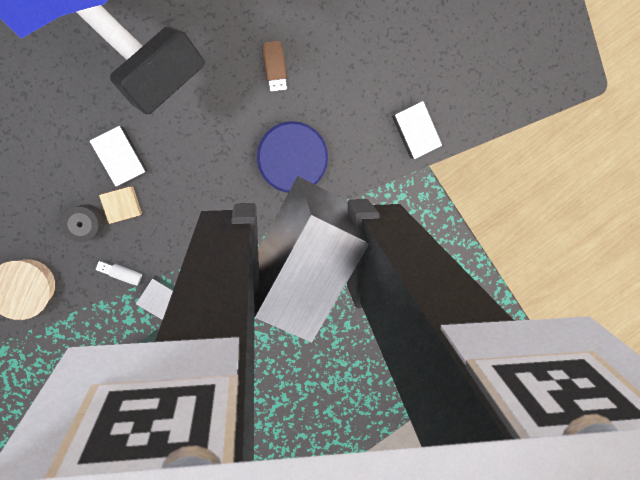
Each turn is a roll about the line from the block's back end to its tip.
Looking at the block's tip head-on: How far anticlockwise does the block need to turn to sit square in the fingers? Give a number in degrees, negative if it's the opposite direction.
-29
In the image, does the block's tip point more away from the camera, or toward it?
Away
